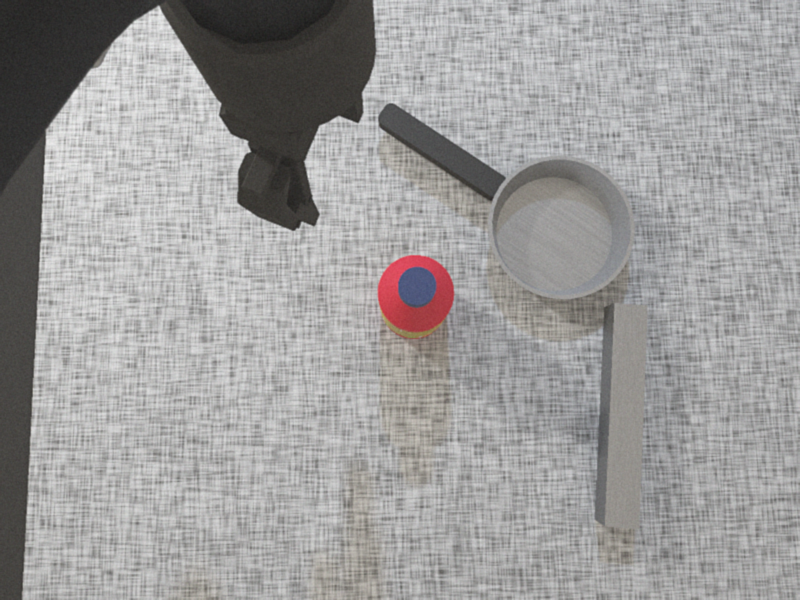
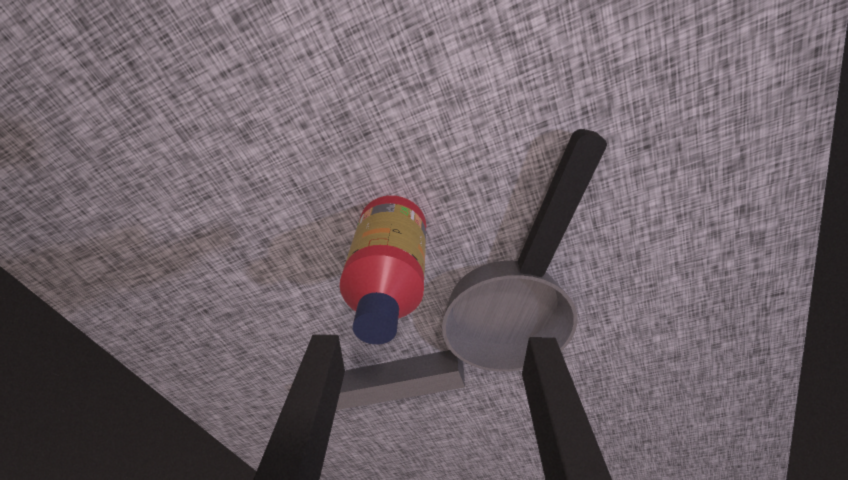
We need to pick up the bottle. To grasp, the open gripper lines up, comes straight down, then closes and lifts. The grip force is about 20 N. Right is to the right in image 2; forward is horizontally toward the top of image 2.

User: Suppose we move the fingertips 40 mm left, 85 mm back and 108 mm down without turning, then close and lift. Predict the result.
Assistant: It's held firmly, and lifts cleanly.

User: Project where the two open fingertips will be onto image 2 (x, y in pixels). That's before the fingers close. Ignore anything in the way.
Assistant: (329, 312) and (417, 313)

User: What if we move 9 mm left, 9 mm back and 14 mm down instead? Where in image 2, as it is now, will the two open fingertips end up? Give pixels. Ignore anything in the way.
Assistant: (329, 341) and (491, 343)

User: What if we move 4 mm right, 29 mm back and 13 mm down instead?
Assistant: (366, 377) and (518, 379)

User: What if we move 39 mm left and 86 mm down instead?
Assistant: (300, 222) and (417, 222)

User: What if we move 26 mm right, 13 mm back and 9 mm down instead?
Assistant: (420, 360) and (587, 362)

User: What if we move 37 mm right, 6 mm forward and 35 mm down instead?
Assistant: (449, 276) and (603, 278)

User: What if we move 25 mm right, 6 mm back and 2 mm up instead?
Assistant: (415, 372) and (597, 374)

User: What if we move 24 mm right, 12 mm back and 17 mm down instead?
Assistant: (414, 341) and (573, 343)
